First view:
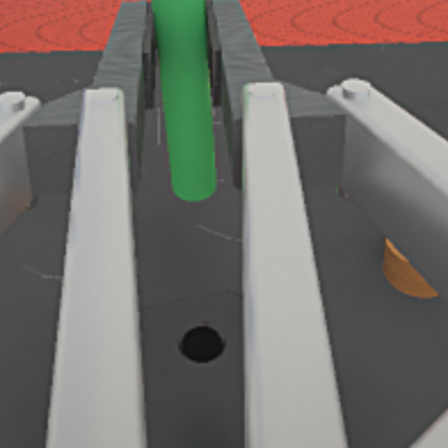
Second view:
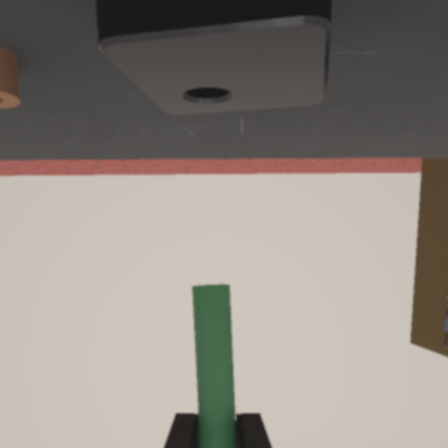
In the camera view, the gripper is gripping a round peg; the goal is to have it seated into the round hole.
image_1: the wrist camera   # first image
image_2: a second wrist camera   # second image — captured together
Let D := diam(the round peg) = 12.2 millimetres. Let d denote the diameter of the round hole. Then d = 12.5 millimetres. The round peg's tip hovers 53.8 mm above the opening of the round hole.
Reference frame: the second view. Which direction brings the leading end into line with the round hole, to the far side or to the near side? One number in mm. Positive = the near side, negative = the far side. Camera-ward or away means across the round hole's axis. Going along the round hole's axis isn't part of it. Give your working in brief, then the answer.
The second view: leading end at [210, 285], round hole at [207, 96]
The first view: leading end at [194, 184], round hole at [201, 340]
Let g be the gap along the axis, d the offset away from the second view's camera, and s the offset to the right in the second view
s ≈ -0.1 mm
In the second view it looks 53.1 mm out along the axis: 0.96 g + 0.29 d = 53.1
In the first view it looks 38.2 mm out along the axis: 0.64 g + 0.77 d + 0.01 s = 38.2
Solving: g = 53.8 mm, d = 4.9 mm
So: 4.9

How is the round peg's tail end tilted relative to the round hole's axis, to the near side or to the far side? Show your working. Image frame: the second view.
If it were straight, the round peg would be seen about 93° from end-on
It's seen about 87° from end-on
Its tail end leans 93 - 87 = 6° to the near side, so its leading end points to the far side
So: Near side

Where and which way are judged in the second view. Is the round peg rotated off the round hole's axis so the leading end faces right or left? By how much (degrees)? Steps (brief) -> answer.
Leading end at [210, 285]
50 mm back along its center line: [218, 439]
If it were straight, that would be at [213, 434]
The difference has a component of 4.1 px right
At about 2.99 px/mm, that's 4.1 / 2.99 = 1.4 mm
Its tail end leans asin(1.4 / 50) = 2° that way, so its leading end points left
So: Left, 2°

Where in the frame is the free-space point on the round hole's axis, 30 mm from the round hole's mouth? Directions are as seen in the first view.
[197, 264]

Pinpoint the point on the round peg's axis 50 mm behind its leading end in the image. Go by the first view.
[180, 29]

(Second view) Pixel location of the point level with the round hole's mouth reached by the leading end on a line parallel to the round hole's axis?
[207, 101]

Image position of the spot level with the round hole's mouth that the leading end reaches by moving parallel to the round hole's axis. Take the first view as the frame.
[201, 326]
